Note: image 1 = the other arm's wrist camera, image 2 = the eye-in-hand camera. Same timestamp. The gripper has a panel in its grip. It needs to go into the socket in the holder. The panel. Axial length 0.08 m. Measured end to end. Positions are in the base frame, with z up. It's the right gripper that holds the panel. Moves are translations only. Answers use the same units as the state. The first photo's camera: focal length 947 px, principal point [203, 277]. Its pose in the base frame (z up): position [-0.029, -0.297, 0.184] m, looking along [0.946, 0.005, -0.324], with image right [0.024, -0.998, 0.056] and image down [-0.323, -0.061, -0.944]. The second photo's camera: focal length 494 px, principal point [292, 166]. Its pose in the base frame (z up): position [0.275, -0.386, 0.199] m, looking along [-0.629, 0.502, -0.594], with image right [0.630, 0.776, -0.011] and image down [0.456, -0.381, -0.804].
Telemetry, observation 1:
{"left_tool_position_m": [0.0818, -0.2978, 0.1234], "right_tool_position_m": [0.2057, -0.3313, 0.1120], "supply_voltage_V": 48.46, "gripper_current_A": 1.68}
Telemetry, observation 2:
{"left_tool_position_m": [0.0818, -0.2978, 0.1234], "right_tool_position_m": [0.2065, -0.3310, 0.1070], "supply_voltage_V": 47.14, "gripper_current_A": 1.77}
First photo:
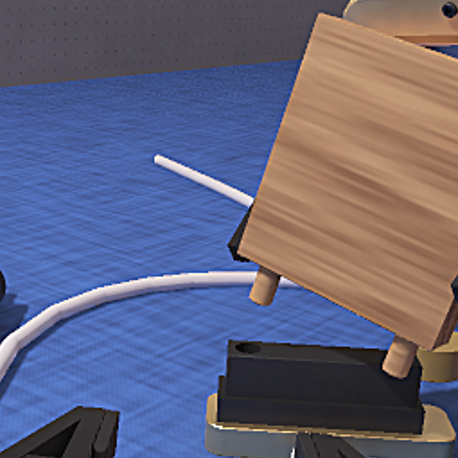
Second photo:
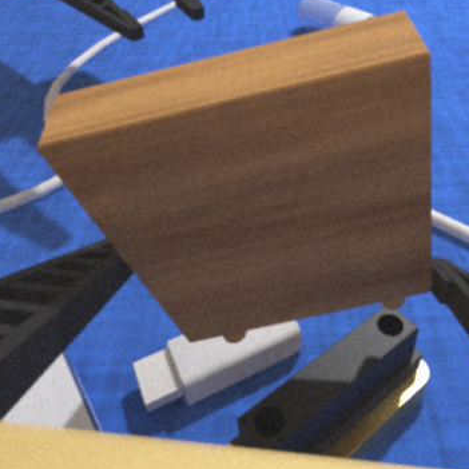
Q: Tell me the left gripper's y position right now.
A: -0.2978 m
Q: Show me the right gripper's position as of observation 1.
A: [0.2057, -0.3313, 0.1120]
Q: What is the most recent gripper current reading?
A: 1.77 A
